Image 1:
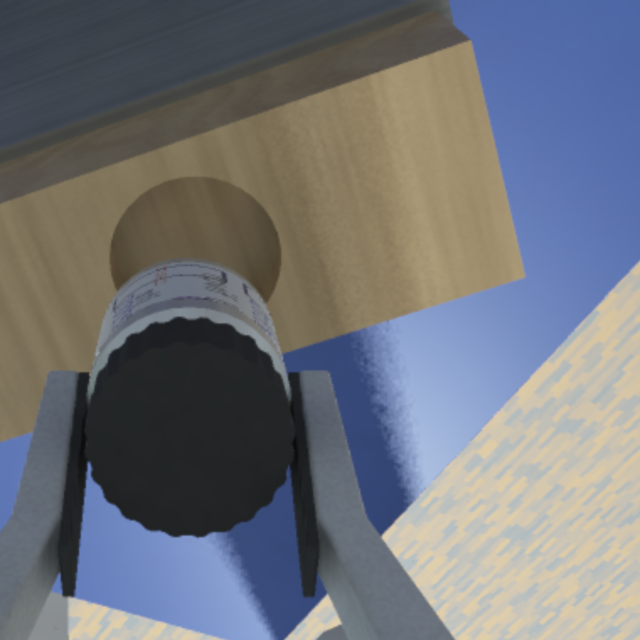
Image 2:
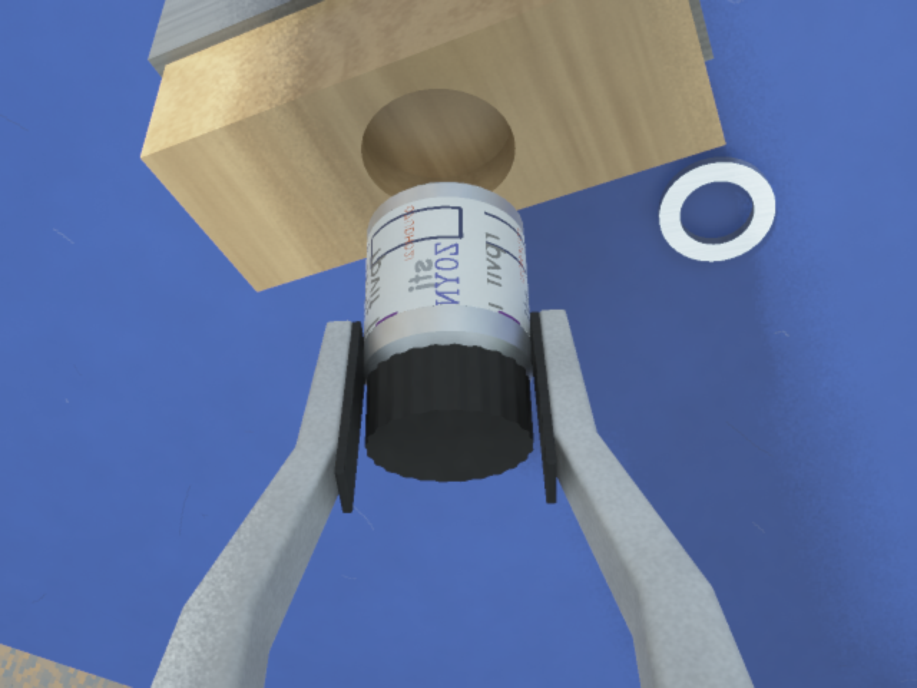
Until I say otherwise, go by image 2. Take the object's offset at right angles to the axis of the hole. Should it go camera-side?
No.
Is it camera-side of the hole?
Yes.
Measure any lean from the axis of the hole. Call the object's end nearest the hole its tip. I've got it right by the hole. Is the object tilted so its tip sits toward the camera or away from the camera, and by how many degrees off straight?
Tip toward the camera, 7°
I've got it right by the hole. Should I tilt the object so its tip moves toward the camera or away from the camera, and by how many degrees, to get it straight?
Tip away from the camera, 7°
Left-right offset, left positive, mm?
-1 mm
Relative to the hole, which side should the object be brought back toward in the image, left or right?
Left
